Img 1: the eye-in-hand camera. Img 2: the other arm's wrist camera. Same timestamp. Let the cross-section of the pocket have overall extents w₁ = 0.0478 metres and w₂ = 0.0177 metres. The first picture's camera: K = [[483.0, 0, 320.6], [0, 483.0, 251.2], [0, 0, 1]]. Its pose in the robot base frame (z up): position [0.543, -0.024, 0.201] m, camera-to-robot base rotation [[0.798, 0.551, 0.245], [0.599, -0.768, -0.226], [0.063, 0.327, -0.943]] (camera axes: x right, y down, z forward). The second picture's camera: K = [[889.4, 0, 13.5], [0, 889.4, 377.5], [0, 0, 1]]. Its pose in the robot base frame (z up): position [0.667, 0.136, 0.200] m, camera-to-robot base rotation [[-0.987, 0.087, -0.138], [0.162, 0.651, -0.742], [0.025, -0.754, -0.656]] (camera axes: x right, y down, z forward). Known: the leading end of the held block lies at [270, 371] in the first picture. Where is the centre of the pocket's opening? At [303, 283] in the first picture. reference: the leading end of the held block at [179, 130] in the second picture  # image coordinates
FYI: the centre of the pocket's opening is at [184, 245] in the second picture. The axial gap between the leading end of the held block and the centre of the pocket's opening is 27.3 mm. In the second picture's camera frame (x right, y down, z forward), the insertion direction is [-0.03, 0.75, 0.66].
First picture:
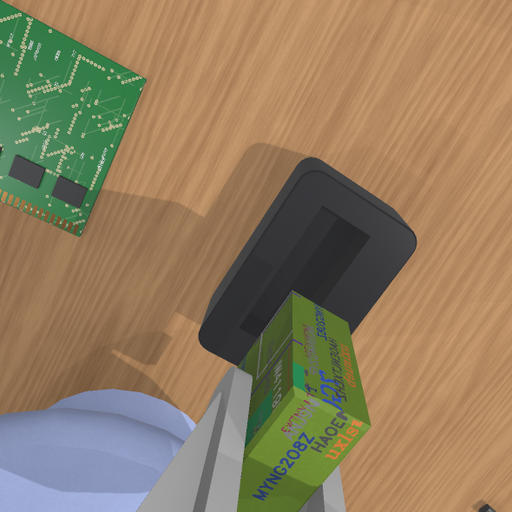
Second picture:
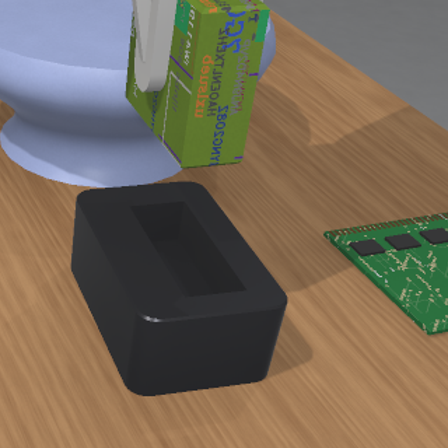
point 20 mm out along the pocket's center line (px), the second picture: [195, 182]
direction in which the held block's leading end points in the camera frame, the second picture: [-0.01, 0.77, 0.64]
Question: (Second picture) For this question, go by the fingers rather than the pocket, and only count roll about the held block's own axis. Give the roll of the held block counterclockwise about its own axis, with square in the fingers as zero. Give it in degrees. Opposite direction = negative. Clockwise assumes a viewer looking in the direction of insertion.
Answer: 0.0
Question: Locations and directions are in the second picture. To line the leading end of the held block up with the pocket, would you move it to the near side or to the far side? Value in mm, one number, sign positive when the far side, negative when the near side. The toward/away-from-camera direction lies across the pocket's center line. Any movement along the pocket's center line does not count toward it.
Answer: -15.2
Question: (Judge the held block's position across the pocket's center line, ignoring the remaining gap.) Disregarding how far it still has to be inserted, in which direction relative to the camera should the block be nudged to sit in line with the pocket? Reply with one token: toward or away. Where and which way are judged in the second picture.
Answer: toward
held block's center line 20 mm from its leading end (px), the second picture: [188, 59]
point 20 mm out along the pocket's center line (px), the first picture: [305, 311]
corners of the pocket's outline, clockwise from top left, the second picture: [129, 206], [184, 201], [247, 290], [185, 297]
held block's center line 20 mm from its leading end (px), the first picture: [267, 423]
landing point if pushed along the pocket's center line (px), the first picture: [273, 323]
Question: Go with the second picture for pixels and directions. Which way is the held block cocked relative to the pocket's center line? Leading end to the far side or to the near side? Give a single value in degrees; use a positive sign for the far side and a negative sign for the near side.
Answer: -1.1
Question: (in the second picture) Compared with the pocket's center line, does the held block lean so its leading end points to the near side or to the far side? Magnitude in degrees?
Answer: 1.1° to the near side
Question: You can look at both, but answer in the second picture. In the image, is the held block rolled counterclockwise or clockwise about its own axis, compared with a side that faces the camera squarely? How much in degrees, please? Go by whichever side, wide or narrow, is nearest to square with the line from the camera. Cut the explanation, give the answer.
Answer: 23.4° counterclockwise
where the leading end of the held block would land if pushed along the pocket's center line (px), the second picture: [165, 215]
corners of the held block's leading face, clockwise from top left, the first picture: [293, 293], [342, 321], [250, 440], [204, 418]
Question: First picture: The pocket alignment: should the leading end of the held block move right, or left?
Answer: right
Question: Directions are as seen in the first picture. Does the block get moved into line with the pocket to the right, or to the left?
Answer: right
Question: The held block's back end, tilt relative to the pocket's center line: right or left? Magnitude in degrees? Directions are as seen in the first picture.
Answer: 0.2° left
